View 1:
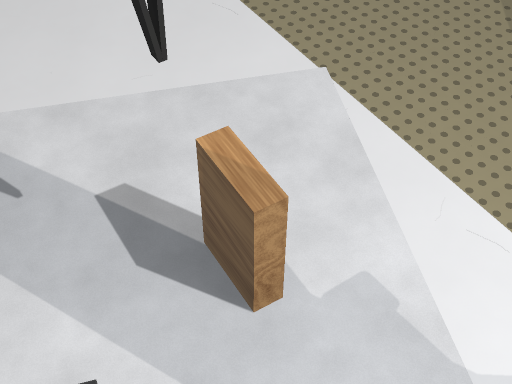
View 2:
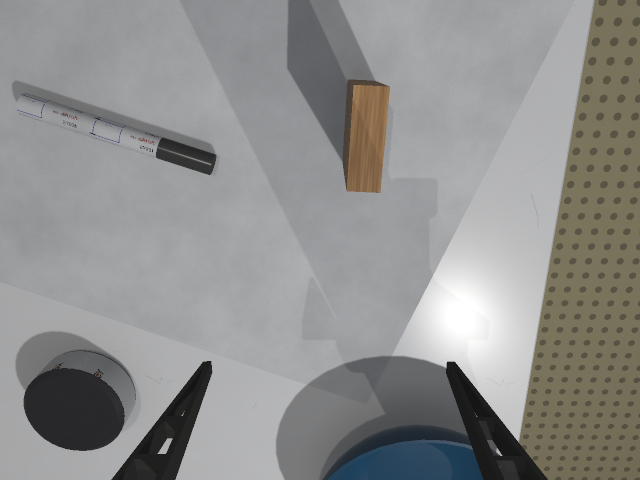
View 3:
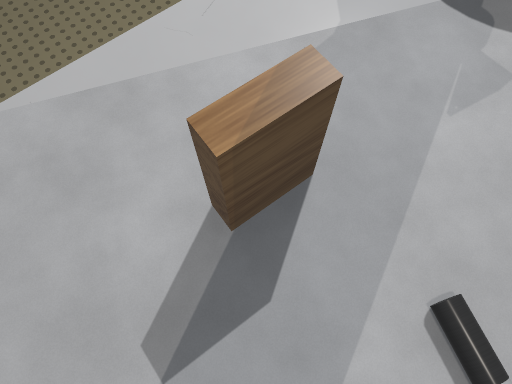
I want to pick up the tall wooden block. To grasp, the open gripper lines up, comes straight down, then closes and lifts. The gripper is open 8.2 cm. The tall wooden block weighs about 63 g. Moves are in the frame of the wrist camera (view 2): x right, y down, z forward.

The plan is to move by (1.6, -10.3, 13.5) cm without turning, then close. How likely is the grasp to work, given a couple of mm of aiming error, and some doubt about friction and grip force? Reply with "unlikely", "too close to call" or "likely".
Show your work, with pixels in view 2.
Open fingertips: (285, 146) and (416, 145)
Their height above the table: 5.9 cm
Way in: clear.
The fingers overlap it by 2.9 cm from their tips.
Width at the pads: 2.2 cm
Once gripped, the pads press on it head-on.
Weight: about 63 g
Center of mass: (362, 130), 0.7 cm horizontally from the middle of where it's gripped
The pads can hold that.
Answer: likely
